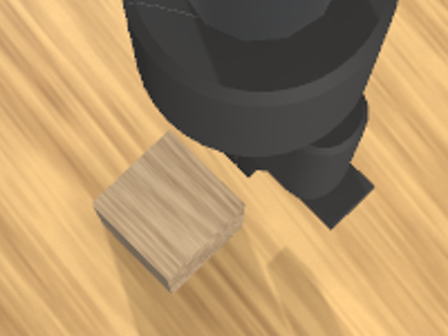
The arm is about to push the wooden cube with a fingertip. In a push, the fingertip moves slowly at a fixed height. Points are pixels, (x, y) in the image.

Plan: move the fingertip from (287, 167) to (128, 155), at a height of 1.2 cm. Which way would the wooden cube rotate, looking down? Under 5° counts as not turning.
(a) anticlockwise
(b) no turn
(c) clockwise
a
